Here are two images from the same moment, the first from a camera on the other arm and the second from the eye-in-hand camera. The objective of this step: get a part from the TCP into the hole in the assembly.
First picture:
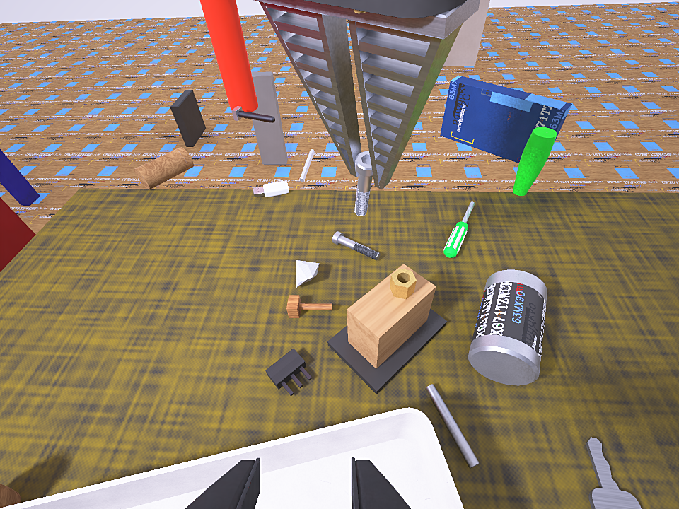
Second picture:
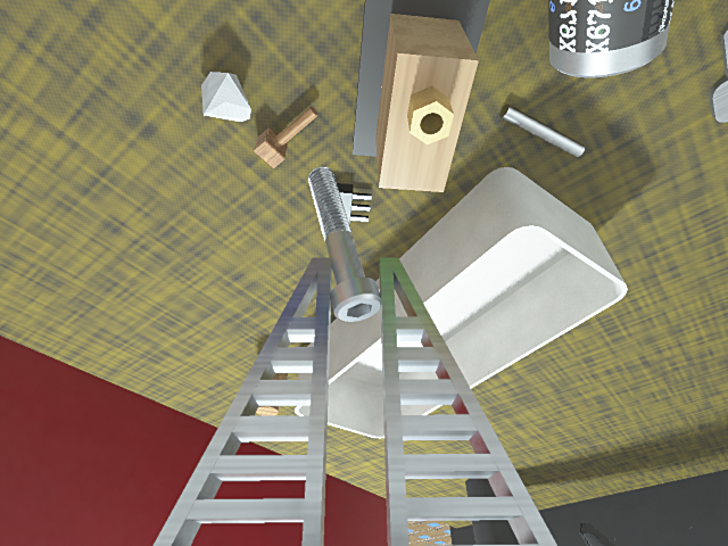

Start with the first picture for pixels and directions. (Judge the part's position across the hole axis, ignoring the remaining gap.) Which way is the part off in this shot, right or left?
It's off to the left.
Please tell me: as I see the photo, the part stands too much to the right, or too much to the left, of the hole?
Too much to the left
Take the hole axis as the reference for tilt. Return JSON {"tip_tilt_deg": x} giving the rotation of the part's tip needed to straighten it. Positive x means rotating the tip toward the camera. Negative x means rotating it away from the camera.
{"tip_tilt_deg": 16}
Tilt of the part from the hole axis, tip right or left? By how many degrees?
Left, 6 deg
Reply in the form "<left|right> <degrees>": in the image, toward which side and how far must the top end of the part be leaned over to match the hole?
left 6
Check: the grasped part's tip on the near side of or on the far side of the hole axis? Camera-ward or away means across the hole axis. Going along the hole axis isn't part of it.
Far side
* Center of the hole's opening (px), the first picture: (403, 277)
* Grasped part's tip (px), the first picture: (360, 211)
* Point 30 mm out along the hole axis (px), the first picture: (408, 246)
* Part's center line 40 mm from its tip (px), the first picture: (366, 170)
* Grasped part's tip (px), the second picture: (320, 175)
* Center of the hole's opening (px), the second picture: (431, 123)
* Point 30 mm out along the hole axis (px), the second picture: (442, 170)
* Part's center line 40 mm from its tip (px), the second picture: (351, 282)
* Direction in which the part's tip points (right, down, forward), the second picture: [-0.25, -0.81, 0.54]
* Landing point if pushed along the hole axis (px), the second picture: (325, 120)
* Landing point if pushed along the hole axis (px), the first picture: (360, 249)
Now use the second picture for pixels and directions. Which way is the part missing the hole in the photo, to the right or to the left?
It's missing it to the left.
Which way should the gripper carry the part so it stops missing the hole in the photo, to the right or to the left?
It should carry it to the right.
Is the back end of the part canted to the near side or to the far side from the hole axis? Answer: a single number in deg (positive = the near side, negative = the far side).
-12
